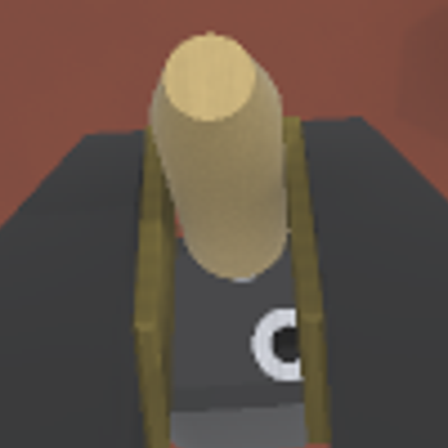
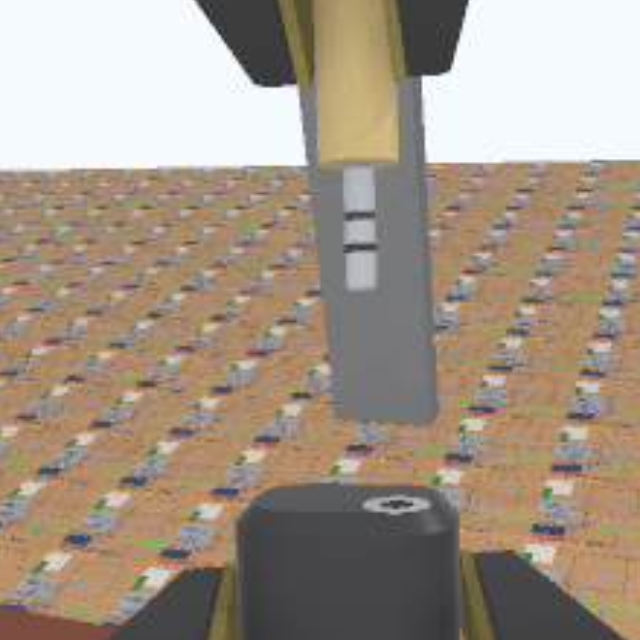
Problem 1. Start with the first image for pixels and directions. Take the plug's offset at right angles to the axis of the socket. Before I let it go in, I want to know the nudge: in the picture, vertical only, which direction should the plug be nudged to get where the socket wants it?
Down

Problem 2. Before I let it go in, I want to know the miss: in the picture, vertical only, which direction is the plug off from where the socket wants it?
Up

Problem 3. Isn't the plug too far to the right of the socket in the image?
No

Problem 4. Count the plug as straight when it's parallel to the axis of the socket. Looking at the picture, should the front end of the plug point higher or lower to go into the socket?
higher

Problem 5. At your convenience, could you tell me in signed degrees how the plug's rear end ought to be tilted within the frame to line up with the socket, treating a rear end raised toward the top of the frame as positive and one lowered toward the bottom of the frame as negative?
-2°

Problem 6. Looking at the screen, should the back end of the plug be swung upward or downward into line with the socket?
downward
